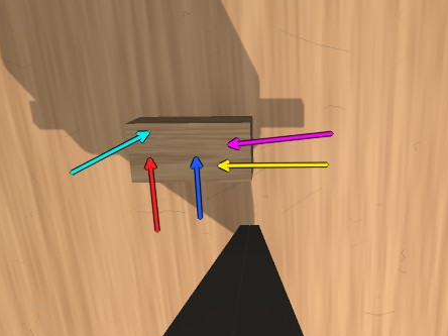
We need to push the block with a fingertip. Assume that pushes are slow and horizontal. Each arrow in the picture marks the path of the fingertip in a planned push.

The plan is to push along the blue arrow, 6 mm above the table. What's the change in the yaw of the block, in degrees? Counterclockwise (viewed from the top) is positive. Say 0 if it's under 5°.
0
